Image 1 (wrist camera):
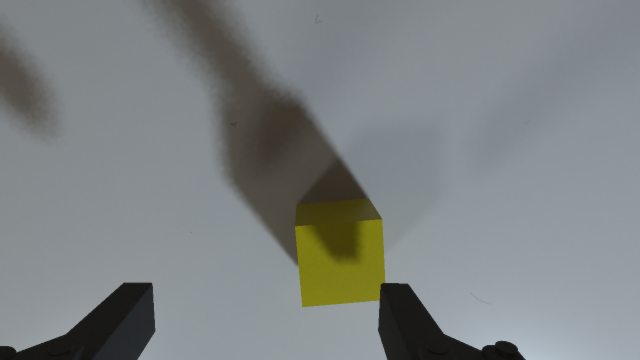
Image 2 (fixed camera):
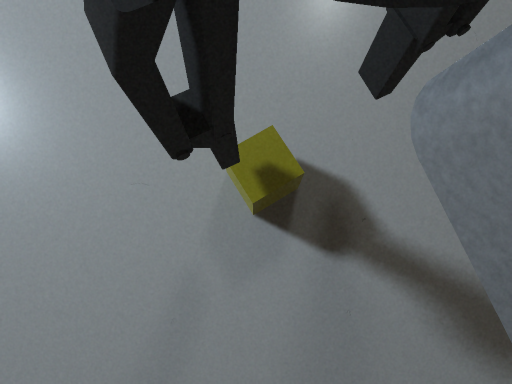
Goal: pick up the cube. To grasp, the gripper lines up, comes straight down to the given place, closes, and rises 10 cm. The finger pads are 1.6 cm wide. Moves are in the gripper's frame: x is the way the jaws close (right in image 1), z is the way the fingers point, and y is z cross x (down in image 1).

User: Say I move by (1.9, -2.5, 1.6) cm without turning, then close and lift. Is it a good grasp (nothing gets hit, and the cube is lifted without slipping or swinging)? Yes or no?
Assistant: Yes
